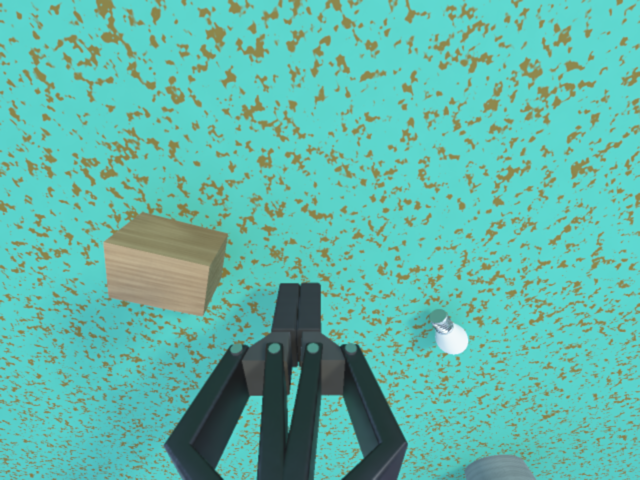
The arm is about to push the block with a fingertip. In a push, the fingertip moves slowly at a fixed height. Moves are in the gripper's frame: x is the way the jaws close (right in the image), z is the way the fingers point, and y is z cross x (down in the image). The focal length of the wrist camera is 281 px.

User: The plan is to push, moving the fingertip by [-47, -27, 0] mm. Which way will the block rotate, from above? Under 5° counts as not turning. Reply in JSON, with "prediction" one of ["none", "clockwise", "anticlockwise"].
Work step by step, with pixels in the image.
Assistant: The push goes from [300, 301] to [205, 261].
In the image, it goes mostly left.
The center of mass is at [172, 263]. Projected to the push's height, it's at [165, 271].
The push's line passes above the center of mass.
Pushing left, above the center of mass, turns it counterclockwise.
Answer: {"prediction": "anticlockwise"}
